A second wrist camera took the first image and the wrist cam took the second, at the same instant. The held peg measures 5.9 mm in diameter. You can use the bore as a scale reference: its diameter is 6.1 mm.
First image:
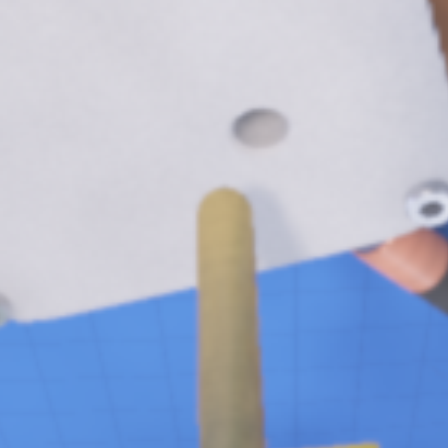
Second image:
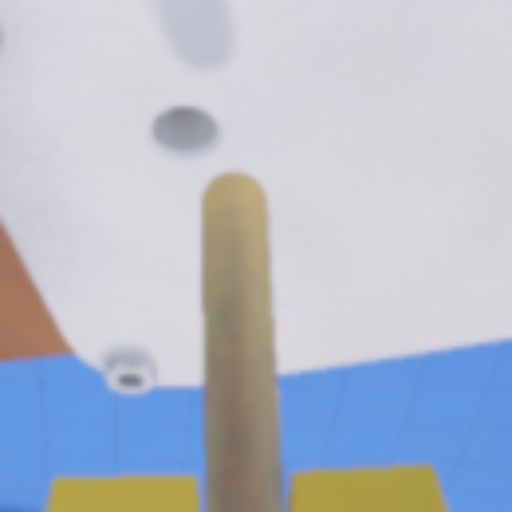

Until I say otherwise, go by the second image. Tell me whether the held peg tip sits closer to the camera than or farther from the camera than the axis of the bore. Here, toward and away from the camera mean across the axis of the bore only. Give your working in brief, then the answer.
The second image: leading end at [233, 179], bore at [184, 134]
The first image: leading end at [224, 194], bore at [261, 132]
Let g be the gap along the axis, d the offset away from the second image's camera, and s the offset to the right in the second image
s ≈ 4.4 mm
In the second image it looks 4.0 mm out along the axis: 0.73 g + 0.68 d - 0.02 s = 4.0
In the first image it looks 6.1 mm out along the axis: 0.71 g - 0.71 d + 0.03 s = 6.1
Solving: g = 7.0 mm, d = -1.5 mm
=> Closer
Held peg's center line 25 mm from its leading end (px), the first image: [231, 401]
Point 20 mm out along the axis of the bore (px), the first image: [271, 281]
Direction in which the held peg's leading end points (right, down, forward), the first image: [-0.02, -0.68, 0.73]
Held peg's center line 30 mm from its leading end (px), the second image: [243, 481]
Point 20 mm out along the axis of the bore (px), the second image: [184, 310]
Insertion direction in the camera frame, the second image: [-0.02, -0.68, 0.73]
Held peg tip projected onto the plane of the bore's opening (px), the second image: [231, 122]
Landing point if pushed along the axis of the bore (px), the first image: [222, 146]
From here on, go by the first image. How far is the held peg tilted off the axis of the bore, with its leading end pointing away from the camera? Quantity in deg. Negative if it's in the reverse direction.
0
